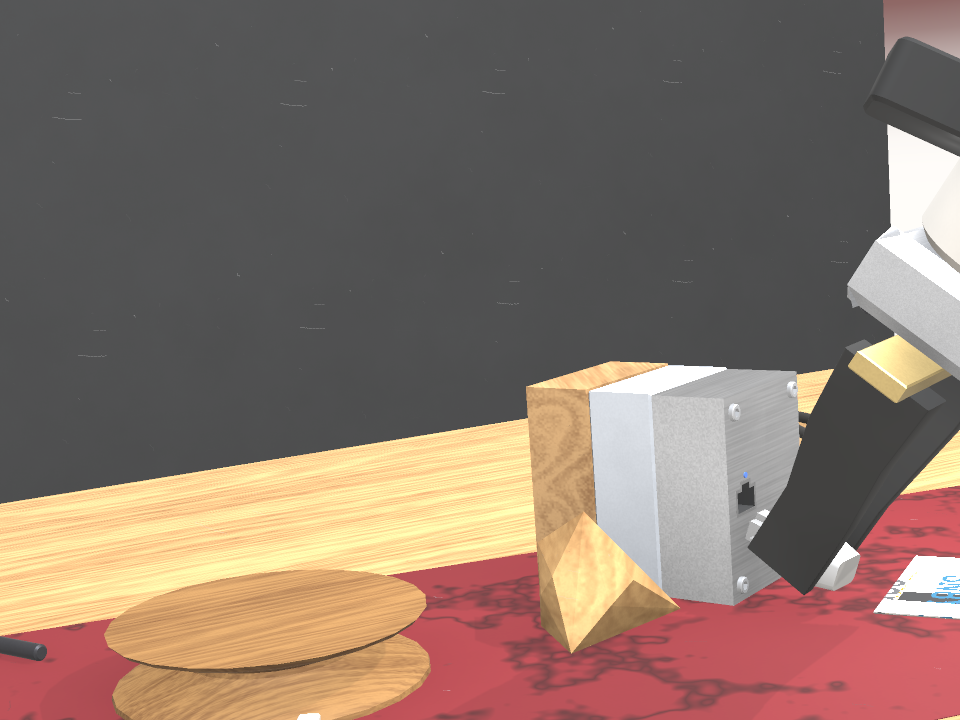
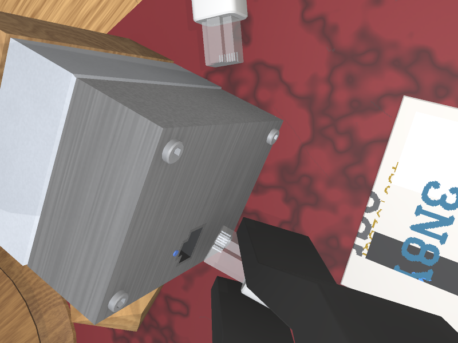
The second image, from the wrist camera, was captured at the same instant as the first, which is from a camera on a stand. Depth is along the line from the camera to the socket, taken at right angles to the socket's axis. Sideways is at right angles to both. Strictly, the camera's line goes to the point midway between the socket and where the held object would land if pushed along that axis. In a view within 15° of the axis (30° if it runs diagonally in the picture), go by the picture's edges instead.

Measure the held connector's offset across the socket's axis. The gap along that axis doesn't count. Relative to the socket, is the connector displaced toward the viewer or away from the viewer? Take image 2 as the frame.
Away from the viewer
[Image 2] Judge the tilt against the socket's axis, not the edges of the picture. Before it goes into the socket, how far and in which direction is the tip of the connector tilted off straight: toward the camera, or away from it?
20° toward the camera
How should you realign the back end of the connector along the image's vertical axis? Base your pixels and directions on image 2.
Tilt it down
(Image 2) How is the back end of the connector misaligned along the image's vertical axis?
Tilted up
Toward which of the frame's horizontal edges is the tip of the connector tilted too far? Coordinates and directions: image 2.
Toward the bottom edge
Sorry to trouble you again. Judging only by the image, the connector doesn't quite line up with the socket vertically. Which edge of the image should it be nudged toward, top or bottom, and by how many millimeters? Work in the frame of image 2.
Bottom, 4 mm
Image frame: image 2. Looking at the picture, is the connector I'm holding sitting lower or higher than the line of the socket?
higher
